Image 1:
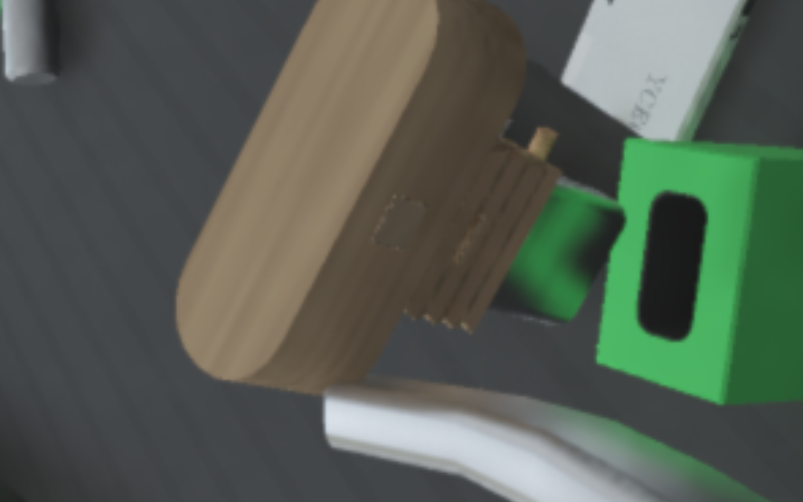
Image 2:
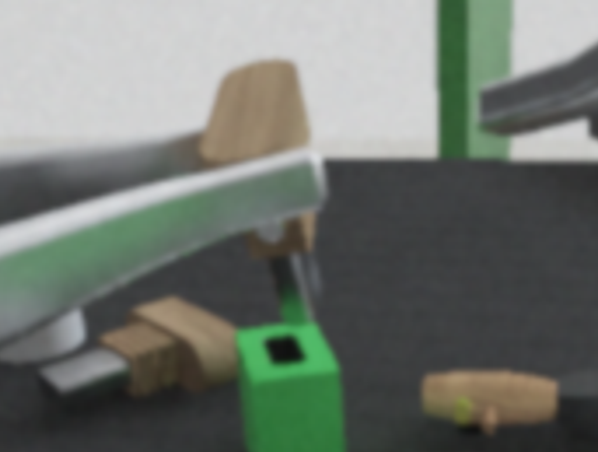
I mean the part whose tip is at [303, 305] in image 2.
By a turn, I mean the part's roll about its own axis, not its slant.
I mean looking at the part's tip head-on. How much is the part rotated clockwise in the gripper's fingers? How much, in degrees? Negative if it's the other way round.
-26

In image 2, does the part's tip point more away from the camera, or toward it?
away

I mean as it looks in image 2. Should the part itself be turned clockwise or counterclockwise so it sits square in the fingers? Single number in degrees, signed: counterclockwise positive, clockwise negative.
26

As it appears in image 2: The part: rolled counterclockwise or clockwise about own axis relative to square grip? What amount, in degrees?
26° clockwise

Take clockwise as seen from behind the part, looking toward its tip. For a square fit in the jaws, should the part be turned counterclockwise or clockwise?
counterclockwise
